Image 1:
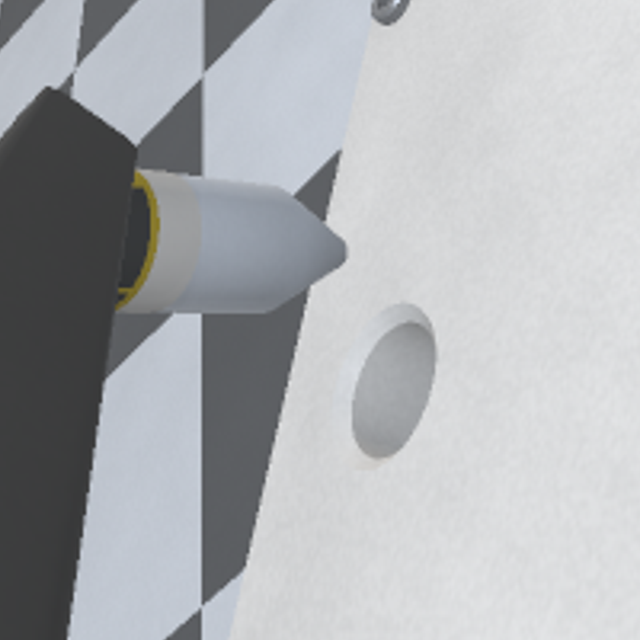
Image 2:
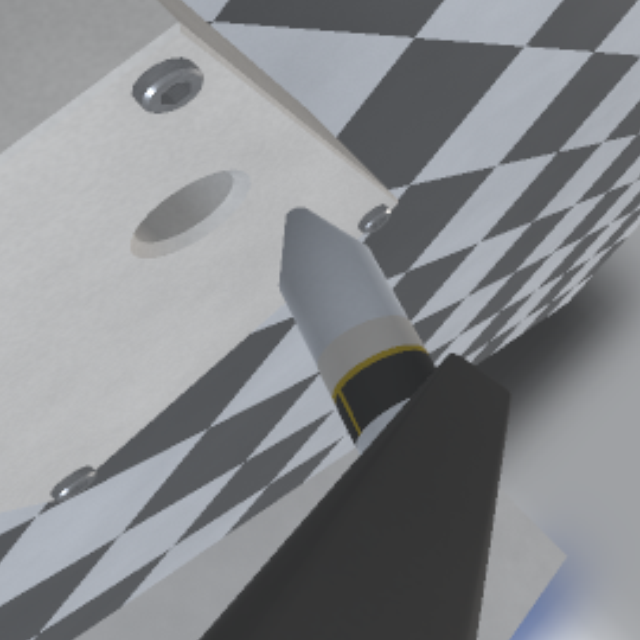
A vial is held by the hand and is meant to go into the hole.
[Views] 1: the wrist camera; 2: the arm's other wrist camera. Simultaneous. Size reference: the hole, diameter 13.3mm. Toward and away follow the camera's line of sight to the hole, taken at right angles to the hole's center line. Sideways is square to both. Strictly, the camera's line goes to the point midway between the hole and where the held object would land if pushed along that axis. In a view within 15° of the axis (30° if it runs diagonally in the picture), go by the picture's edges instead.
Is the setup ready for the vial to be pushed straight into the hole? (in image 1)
Not yet. Swing the vial's back end 14° up in the image and 17° away from the camera, pivoting on its leading end. Move the vial 10.0 mm down in the image and 11.7 mm towards the camera. Then guide it straight in.
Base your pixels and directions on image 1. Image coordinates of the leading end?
[336, 252]
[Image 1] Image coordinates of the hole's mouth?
[382, 383]
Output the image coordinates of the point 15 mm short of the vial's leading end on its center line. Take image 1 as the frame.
[237, 246]
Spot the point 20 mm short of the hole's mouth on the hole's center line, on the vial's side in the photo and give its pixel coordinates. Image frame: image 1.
[223, 317]
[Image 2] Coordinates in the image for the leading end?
[297, 214]
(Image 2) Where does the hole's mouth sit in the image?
[193, 214]
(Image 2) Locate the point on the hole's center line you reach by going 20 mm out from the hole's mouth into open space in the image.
[297, 320]
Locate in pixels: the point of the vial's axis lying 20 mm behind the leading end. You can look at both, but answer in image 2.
[350, 315]
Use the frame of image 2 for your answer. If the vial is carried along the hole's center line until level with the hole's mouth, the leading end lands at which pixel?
[278, 195]
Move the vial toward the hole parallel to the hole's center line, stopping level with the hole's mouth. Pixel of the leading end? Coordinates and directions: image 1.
[364, 265]
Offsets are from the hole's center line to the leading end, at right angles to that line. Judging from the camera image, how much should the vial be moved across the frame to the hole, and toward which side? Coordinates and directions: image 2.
9.5 mm toward the left
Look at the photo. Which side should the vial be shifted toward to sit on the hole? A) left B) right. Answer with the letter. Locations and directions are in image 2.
A
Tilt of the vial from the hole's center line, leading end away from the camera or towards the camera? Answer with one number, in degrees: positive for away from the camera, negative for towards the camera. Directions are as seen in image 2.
18
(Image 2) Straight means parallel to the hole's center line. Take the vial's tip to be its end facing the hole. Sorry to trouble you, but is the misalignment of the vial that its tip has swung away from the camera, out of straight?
Yes
